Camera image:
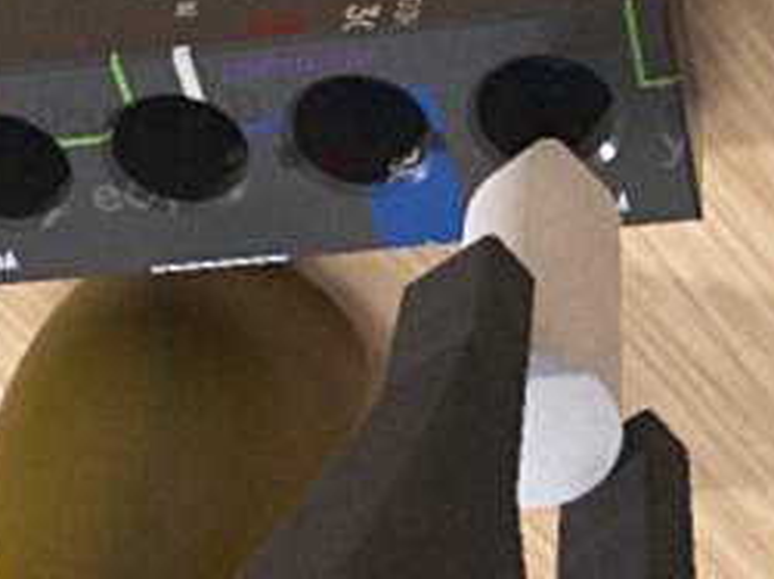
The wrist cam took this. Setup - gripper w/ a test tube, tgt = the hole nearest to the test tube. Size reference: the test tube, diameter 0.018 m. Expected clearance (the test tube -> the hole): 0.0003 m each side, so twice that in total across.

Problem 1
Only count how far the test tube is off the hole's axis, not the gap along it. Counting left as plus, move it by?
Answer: 1.0 mm

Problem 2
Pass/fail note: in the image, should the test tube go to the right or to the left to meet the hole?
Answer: To the left

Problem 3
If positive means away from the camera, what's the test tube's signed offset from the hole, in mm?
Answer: -0.9 mm

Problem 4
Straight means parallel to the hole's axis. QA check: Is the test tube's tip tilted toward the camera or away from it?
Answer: The tip is tilted 10° away from the camera.

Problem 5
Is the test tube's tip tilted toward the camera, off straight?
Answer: No.

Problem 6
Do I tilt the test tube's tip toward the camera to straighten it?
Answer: Yes.
